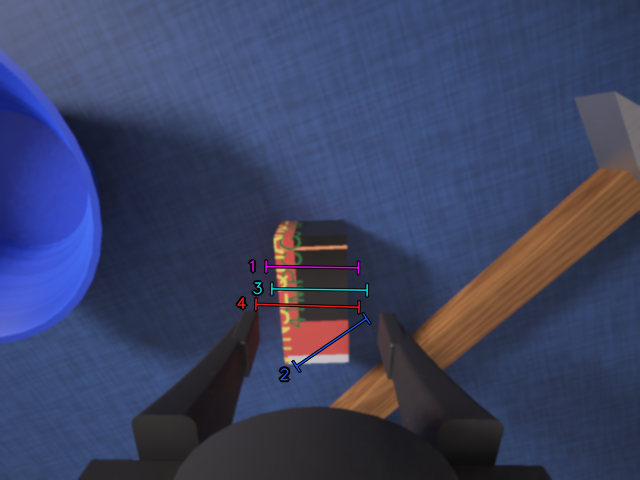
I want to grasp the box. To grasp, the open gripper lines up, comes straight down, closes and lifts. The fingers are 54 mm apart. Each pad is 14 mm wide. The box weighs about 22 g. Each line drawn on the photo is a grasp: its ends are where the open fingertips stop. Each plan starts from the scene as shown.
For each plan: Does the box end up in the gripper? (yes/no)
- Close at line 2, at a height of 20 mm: no
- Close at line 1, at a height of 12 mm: yes
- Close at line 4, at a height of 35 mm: no
